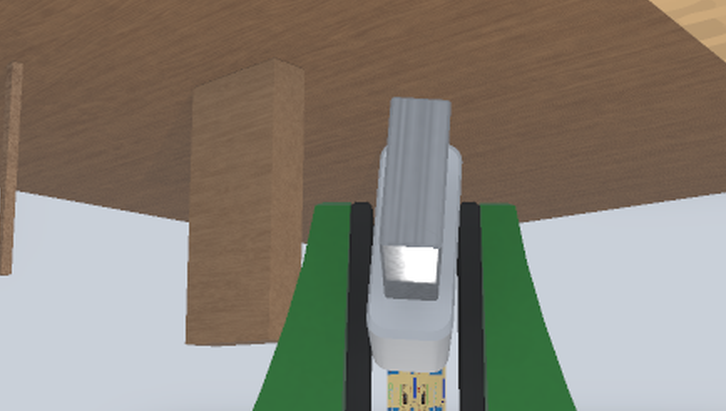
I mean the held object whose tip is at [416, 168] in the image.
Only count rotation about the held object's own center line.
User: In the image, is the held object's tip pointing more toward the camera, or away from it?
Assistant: toward
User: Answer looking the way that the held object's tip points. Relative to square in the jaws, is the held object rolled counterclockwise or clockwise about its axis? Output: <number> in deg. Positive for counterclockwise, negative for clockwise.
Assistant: 4
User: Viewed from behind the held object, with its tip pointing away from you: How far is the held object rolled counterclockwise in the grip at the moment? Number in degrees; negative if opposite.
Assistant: 4
